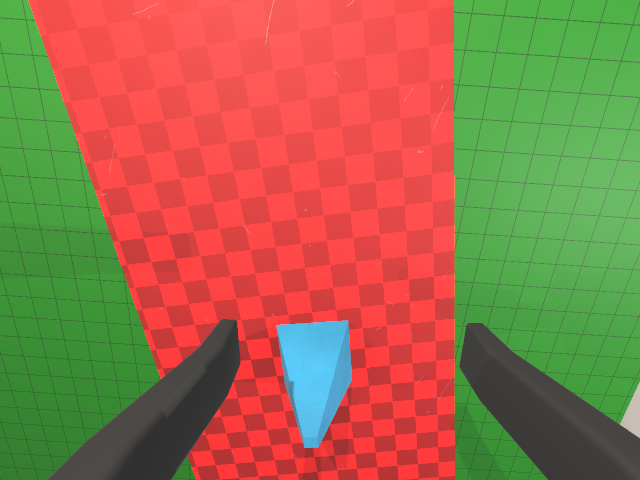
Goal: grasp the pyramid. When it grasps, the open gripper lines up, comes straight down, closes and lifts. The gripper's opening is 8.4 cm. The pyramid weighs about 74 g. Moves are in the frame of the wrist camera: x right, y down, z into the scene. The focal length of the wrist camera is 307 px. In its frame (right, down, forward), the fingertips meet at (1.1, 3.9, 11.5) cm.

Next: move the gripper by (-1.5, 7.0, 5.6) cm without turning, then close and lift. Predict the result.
It's held firmly, and lifts cleanly.

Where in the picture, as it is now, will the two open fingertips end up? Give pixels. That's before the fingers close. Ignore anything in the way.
(238, 433) and (388, 436)

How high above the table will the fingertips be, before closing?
6.8 cm
